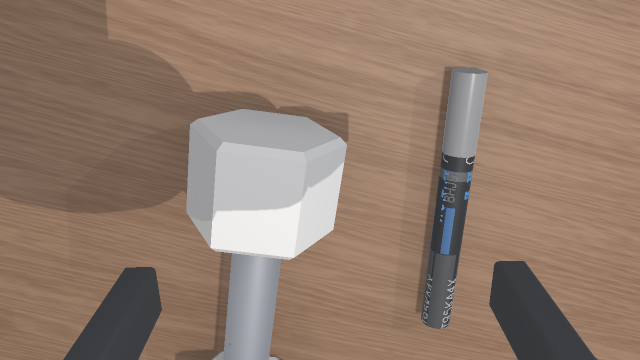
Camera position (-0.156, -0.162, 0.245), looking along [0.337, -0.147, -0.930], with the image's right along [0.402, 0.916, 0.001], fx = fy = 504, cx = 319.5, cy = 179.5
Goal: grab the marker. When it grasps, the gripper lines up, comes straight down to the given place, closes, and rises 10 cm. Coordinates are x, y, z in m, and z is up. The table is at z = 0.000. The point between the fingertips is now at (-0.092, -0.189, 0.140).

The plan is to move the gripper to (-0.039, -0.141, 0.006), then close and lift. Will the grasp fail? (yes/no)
no

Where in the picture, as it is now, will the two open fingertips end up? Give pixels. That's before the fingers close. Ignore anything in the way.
(370, 190) and (528, 188)

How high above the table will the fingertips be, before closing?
0.006 m

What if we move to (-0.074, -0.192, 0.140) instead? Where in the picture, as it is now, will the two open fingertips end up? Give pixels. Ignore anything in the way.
(185, 349) and (499, 344)

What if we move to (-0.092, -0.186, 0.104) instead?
(200, 221) and (462, 216)

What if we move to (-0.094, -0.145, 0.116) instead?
(320, 181) and (615, 176)
